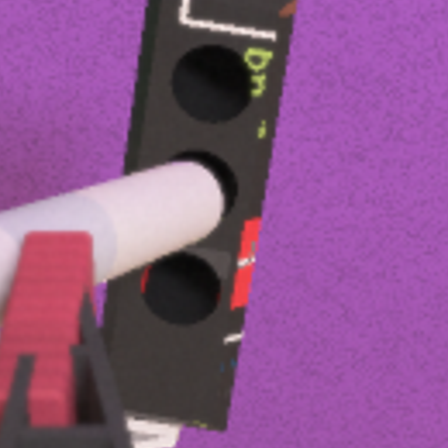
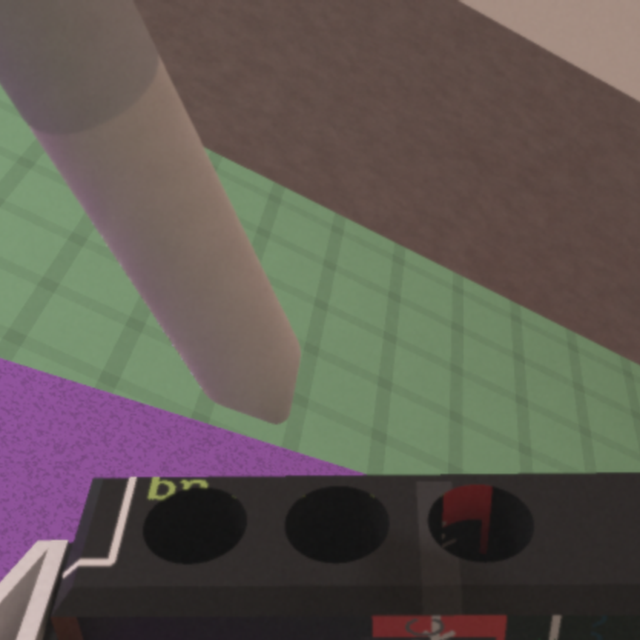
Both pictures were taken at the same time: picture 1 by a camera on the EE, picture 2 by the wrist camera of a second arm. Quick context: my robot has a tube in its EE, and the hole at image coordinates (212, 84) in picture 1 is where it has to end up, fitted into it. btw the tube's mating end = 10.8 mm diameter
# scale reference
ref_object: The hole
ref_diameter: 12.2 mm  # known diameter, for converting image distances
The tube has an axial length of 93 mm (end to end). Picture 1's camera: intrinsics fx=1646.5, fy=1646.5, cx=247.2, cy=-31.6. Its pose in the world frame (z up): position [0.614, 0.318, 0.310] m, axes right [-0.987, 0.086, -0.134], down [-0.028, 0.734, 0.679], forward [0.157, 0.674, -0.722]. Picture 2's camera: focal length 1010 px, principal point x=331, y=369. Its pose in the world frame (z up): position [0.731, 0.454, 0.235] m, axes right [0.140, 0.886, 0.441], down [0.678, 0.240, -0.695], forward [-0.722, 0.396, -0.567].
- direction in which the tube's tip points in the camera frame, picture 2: [0.26, 0.56, 0.79]
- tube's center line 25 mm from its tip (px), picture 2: x=194, y=266
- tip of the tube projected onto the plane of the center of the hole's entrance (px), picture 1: x=216, y=153
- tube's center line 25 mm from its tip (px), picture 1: x=141, y=217

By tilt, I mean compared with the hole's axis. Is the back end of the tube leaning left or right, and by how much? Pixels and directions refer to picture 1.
Left, 17°

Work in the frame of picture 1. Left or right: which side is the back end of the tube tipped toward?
Left
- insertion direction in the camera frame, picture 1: [0.06, -0.26, 0.96]

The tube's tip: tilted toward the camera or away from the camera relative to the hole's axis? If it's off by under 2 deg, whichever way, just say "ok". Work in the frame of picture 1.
away

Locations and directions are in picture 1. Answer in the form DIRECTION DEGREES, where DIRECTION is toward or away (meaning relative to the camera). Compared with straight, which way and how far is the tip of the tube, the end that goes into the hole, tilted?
away 12
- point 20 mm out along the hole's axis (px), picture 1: x=200, y=132
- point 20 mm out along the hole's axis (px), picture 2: x=171, y=390

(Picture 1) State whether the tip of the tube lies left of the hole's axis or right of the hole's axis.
right

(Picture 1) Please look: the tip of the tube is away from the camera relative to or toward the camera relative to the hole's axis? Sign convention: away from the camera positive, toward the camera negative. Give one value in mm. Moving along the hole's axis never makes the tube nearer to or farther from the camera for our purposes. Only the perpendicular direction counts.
10.4

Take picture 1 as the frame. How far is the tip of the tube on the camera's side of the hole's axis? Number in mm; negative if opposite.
-10.4
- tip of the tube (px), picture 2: x=278, y=413
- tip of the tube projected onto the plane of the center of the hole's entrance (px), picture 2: x=287, y=510
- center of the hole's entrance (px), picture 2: x=195, y=524
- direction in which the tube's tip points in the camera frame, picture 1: [0.31, 0.01, 0.95]
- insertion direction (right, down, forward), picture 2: [0.04, 0.79, 0.62]
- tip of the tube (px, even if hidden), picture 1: x=207, y=193

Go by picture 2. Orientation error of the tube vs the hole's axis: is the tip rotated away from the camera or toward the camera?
away

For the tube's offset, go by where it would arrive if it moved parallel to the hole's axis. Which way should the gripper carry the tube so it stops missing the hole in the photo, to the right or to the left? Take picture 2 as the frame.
It should carry it to the left.
